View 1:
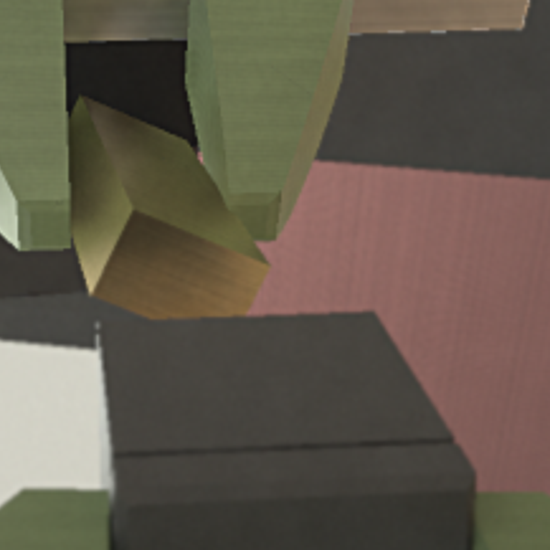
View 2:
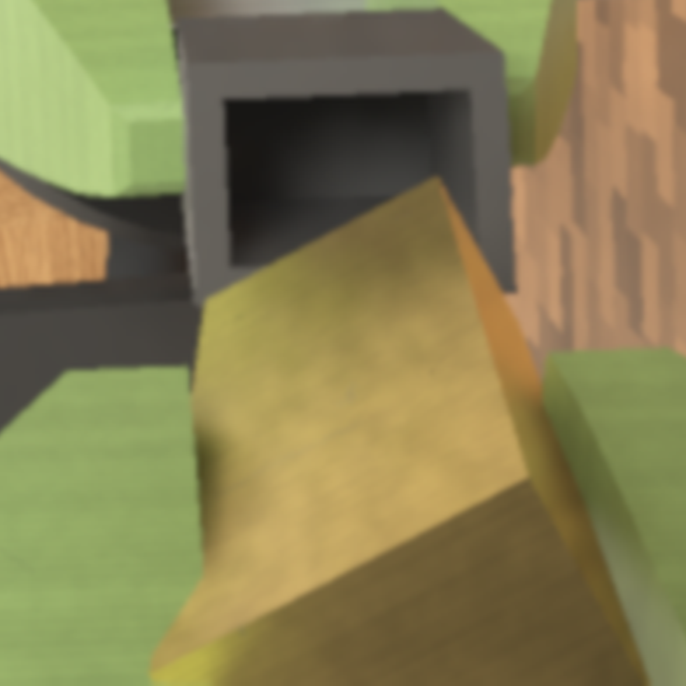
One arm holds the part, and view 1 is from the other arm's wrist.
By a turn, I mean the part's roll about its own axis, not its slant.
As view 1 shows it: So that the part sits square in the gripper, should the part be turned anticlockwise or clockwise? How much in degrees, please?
anticlockwise, 27 degrees

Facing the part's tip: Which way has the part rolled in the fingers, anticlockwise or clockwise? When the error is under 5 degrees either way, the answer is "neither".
clockwise
